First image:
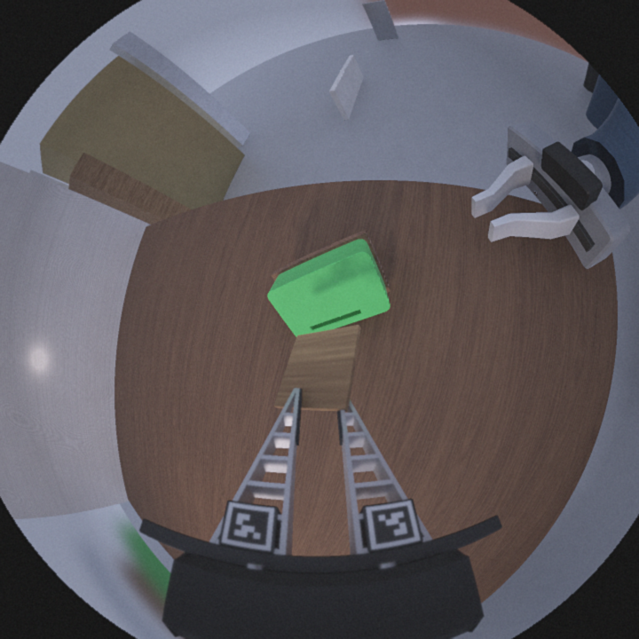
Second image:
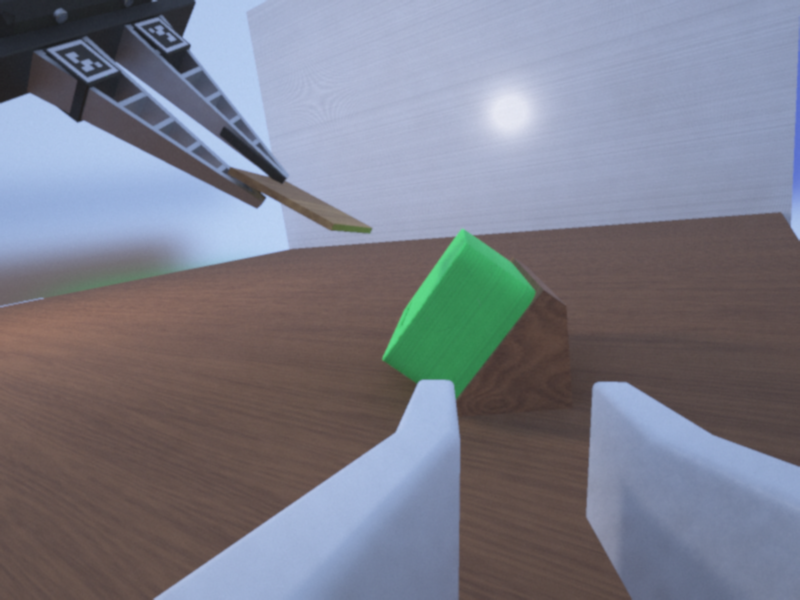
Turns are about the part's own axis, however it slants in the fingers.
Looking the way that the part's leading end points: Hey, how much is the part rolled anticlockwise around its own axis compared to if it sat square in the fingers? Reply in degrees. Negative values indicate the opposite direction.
30
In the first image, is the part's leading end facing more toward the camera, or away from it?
away
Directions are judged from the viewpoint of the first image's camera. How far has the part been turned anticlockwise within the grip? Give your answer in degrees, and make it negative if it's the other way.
30
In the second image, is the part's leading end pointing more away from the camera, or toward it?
toward
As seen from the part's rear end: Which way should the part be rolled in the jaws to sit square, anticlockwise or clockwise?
clockwise
